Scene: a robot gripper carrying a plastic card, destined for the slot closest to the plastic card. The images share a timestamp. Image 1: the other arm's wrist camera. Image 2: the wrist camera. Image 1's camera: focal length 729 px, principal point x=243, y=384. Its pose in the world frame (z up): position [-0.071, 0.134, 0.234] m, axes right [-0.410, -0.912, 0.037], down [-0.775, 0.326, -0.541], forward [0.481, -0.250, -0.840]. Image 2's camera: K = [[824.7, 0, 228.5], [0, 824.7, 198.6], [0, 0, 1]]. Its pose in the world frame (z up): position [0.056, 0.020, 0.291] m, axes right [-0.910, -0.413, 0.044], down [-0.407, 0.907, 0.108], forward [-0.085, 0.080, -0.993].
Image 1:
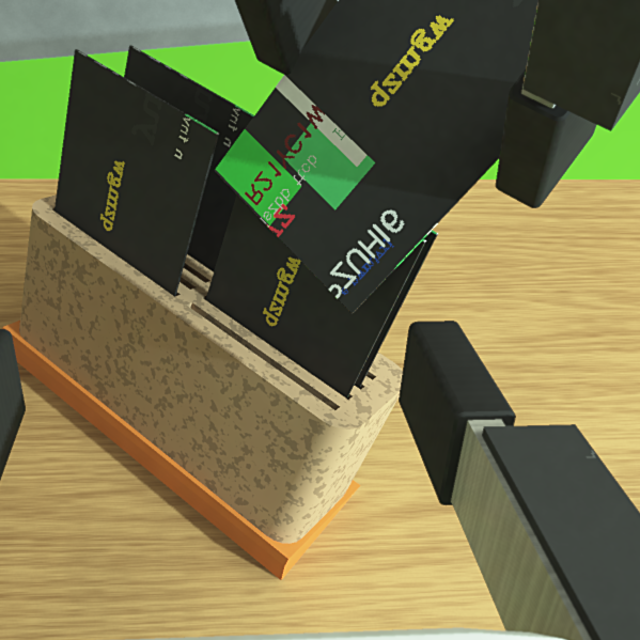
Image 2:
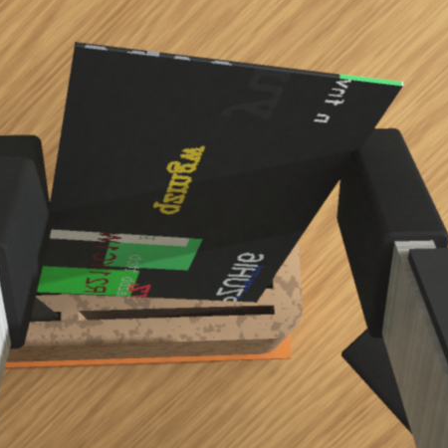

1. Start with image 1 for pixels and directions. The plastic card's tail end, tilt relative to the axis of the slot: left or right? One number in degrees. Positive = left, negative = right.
-19
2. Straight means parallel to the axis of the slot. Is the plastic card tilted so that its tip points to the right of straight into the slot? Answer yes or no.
no
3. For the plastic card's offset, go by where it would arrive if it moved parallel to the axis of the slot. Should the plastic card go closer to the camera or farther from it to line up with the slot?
Closer
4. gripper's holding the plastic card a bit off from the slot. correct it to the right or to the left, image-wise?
to the right
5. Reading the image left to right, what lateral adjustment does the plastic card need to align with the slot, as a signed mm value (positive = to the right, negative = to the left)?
+5.3 mm
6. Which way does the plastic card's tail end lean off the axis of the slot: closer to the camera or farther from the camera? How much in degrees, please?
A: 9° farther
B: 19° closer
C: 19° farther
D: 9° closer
A
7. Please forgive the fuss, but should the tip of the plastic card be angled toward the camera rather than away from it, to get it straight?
No
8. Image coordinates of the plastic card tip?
x=281, y=240
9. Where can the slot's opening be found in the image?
x=260, y=353
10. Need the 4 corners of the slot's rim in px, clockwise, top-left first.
x=186, y=305, x=192, y=302, x=340, y=406, x=335, y=410
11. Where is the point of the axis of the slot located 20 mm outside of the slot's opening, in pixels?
x=281, y=298
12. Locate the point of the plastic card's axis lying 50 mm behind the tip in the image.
x=416, y=77
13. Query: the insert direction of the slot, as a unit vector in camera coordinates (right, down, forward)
[-0.27, 0.74, 0.62]
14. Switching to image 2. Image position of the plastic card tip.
x=150, y=296
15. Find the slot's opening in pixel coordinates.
x=176, y=312
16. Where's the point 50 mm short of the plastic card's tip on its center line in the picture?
x=196, y=186
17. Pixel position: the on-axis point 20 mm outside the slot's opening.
x=174, y=302
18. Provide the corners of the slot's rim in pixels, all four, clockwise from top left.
x=78, y=310, x=274, y=304, x=274, y=314, x=77, y=320
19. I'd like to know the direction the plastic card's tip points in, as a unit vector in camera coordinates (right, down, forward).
[-0.26, 0.52, 0.81]
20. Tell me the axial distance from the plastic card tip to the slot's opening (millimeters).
35.3 mm
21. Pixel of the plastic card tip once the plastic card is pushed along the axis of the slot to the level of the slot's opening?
x=157, y=315
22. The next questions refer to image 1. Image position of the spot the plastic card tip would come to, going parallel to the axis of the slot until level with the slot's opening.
x=244, y=344
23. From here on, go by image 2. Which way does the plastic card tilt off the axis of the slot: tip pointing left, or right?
Left
